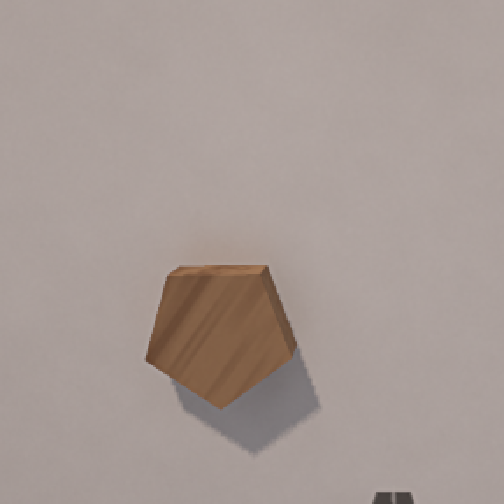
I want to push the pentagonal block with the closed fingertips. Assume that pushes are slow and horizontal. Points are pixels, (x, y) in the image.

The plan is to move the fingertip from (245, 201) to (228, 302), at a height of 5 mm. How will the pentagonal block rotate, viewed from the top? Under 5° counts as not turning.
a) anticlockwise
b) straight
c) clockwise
b

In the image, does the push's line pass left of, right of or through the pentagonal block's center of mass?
Through it
